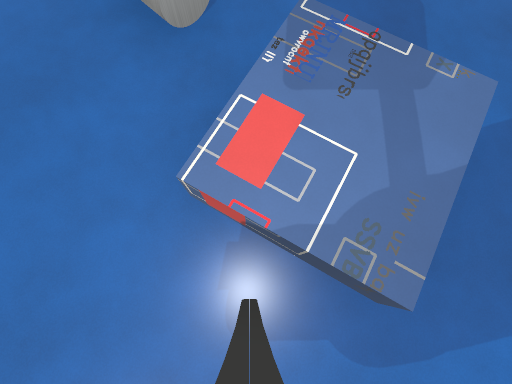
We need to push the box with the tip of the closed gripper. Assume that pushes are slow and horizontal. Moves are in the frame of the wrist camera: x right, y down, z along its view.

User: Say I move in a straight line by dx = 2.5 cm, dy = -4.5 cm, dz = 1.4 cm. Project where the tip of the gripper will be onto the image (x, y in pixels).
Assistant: (301, 204)

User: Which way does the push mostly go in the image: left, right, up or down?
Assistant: up

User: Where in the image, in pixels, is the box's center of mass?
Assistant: (337, 141)

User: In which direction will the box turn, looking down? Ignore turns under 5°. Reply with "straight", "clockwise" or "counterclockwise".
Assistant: straight

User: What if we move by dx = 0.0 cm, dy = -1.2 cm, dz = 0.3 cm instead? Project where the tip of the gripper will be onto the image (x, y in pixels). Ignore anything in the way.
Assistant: (249, 280)

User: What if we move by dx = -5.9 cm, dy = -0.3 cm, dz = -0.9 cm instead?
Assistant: (106, 310)
